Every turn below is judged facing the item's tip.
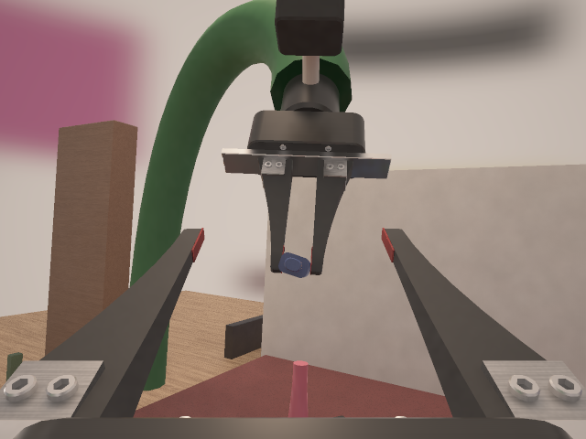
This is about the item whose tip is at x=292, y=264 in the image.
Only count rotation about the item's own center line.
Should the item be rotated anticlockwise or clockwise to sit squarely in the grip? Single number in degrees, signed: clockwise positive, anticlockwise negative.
-15
